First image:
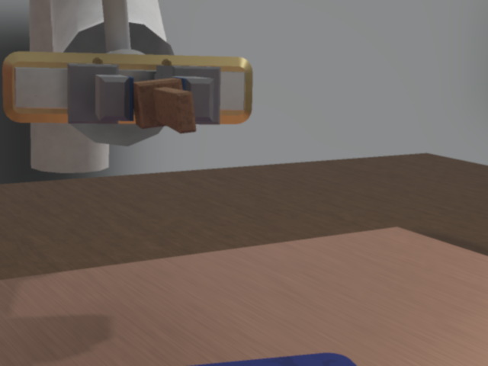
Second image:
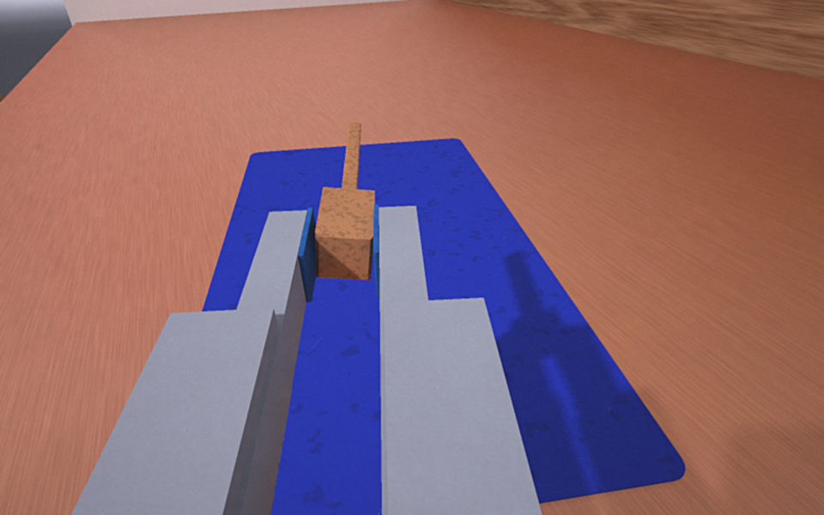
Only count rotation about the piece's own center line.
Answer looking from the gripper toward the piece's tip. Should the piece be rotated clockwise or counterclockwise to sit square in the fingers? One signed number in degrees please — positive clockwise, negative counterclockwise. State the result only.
-7
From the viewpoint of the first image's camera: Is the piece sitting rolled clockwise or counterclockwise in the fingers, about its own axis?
counterclockwise
